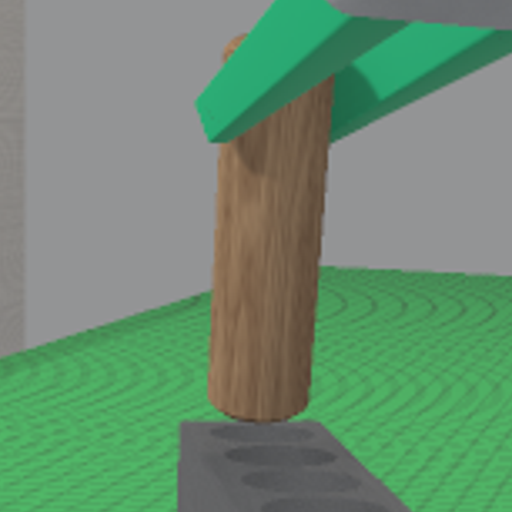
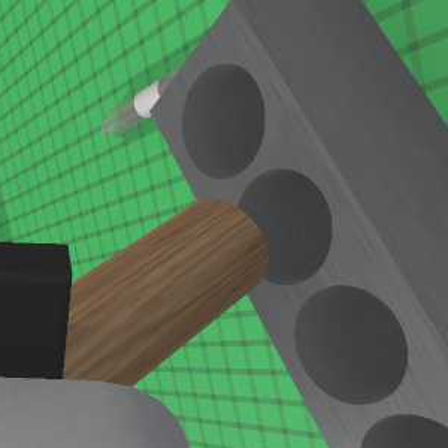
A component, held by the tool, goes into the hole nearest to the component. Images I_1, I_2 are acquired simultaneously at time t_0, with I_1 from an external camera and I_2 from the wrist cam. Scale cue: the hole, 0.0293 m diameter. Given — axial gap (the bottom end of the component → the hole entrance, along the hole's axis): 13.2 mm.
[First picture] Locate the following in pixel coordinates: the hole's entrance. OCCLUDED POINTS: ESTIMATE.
(280, 455)

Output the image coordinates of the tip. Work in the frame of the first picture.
(257, 404)

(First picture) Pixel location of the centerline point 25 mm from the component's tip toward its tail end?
(263, 314)

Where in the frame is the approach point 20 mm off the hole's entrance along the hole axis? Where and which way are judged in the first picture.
(283, 378)

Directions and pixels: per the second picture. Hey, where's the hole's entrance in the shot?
(280, 228)

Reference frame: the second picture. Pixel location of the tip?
(224, 244)

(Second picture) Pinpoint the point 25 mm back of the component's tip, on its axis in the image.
(162, 289)

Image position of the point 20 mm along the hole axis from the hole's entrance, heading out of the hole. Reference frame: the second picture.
(221, 242)

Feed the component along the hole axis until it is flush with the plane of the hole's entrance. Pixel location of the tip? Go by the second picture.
(261, 236)

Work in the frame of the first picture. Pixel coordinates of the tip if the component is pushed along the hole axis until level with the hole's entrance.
(256, 454)

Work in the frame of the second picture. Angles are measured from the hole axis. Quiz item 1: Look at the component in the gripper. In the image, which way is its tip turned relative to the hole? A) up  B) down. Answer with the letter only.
A

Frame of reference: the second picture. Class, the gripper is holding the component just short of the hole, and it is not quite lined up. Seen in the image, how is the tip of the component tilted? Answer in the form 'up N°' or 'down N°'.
up 16°

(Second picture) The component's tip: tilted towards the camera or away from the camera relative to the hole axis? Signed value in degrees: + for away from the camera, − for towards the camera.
6

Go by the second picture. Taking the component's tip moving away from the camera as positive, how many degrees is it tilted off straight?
6°

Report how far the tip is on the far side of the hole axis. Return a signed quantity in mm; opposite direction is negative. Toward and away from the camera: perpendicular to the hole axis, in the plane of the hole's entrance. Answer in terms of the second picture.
6

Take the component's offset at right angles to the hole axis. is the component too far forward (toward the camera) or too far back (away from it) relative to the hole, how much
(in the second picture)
too far back, 6 mm

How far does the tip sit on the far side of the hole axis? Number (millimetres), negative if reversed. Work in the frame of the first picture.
1
